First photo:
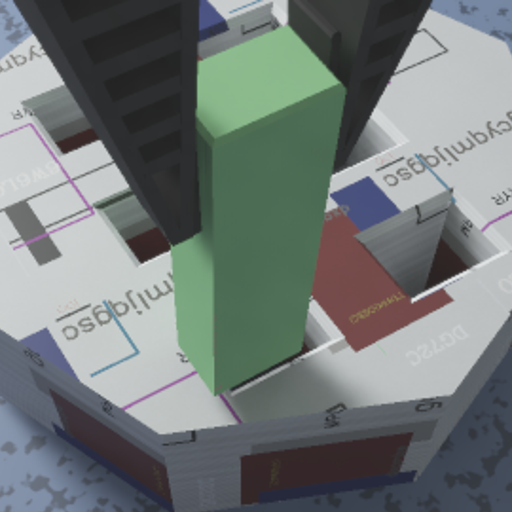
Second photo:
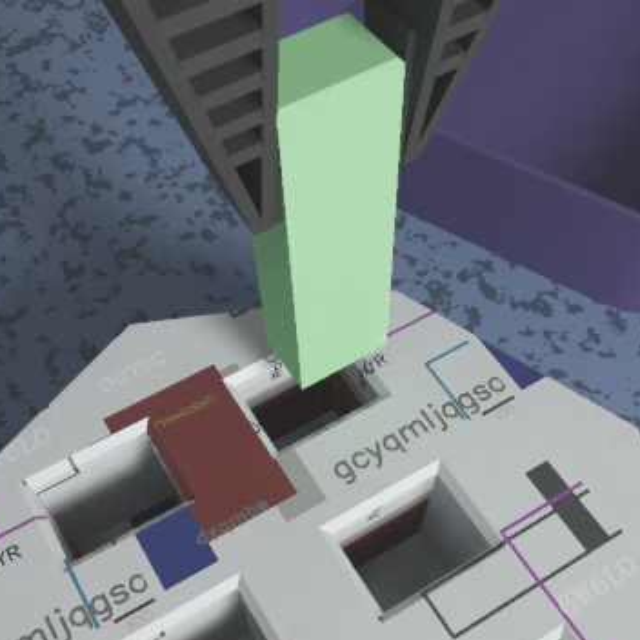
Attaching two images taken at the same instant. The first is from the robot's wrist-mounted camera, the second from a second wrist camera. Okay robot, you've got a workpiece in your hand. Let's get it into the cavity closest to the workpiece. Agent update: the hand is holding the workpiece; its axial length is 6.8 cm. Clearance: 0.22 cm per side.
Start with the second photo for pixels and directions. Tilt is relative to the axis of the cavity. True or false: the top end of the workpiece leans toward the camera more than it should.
False
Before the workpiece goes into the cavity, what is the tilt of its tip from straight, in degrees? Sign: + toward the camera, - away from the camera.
+3°
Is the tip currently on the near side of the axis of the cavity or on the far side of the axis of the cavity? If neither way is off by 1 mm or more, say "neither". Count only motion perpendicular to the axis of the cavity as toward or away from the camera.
Far side
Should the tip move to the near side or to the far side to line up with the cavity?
Near side
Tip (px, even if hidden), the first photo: x=239, y=349
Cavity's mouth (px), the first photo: x=259, y=329
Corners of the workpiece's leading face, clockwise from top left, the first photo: x=183, y=347, x=262, y=307, x=296, y=351, x=215, y=394
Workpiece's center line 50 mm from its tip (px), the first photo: x=247, y=174
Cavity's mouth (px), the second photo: x=306, y=387
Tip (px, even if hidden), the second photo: x=326, y=345
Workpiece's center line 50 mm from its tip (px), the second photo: x=319, y=158
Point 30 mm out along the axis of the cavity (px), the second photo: x=303, y=302
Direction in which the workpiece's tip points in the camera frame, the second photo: [0.03, 0.49, 0.87]
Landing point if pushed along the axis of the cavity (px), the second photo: x=326, y=356
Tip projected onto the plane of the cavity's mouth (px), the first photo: x=239, y=360
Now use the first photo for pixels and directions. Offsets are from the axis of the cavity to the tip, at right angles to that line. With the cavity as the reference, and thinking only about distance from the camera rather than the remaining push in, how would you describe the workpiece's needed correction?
Further from the camera
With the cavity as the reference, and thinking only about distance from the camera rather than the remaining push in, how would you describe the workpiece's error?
Closer to the camera than the target
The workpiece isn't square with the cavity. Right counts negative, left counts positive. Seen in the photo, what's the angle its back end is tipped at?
-2°
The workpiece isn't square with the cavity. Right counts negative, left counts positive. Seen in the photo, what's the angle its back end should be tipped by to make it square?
2°
